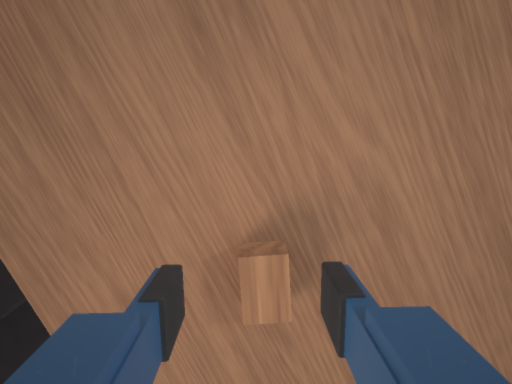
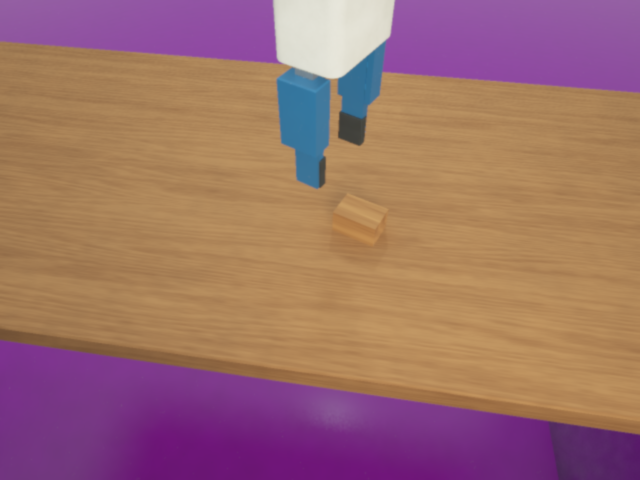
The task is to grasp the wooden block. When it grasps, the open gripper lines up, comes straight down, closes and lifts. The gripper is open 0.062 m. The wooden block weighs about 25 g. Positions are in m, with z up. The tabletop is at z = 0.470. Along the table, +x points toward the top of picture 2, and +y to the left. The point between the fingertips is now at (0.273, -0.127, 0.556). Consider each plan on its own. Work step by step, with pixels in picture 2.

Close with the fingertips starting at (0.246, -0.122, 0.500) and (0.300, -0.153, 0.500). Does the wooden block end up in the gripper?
Open fingertips: (325, 219) and (353, 183)
Their height above the table: 0.030 m
Way in: clear.
Between the pads: nothing. They close 0.004 m short of it.
Answer: No.

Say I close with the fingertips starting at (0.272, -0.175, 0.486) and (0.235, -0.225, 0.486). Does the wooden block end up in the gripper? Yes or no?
Open fingertips: (375, 211) and (427, 237)
Their height above the table: 0.016 m
Way in: a finger hits the wooden block at (363, 207).
Answer: No
